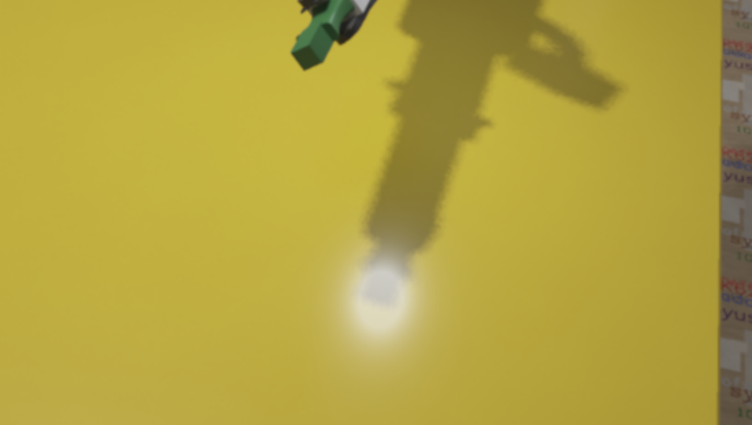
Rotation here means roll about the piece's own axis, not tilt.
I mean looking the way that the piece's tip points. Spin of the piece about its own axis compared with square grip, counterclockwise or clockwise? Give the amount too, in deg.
counterclockwise, 9°
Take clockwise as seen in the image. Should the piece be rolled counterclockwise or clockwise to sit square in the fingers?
counterclockwise
